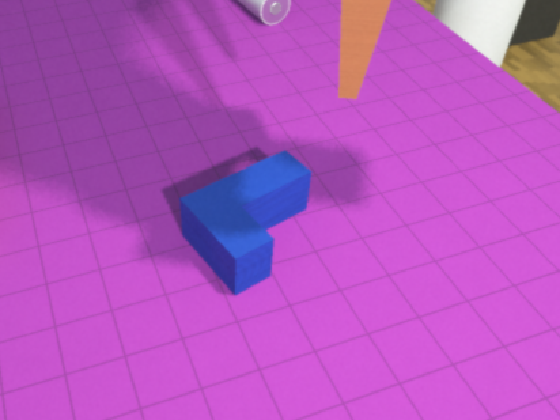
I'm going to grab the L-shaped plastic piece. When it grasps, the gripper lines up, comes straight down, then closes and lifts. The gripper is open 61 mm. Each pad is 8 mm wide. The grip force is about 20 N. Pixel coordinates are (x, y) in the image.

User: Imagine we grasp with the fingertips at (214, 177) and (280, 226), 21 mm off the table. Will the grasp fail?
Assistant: No.
